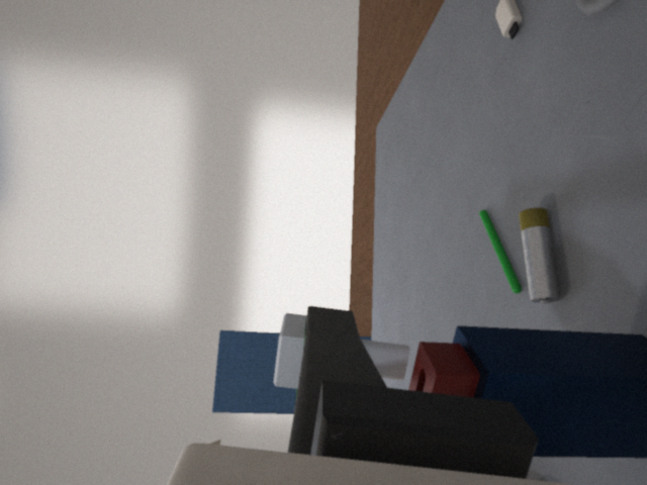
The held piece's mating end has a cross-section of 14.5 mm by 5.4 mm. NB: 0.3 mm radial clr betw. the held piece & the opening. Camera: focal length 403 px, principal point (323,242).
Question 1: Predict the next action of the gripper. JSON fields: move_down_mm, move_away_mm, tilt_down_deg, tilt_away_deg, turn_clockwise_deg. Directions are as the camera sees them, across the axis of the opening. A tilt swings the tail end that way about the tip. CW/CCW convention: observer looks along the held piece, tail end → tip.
{"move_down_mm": 8.5, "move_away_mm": -9.5, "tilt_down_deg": 5, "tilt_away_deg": -3, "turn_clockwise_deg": 8}
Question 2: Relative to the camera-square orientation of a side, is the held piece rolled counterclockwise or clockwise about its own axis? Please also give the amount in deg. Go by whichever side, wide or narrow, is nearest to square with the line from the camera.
Clockwise, 28.5°
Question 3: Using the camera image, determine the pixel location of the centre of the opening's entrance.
(420,387)
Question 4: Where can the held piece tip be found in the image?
(405,362)
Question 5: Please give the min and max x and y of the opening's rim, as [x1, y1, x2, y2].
[415, 368, 425, 405]
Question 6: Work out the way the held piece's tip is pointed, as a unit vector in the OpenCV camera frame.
[0.99, 0.13, 0.04]
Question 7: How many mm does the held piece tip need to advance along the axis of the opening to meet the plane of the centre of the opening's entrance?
2.1 mm
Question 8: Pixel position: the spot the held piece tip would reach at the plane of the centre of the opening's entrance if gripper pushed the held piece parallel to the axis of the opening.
(410,362)
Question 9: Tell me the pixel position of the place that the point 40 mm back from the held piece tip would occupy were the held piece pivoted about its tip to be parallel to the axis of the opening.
(303,358)
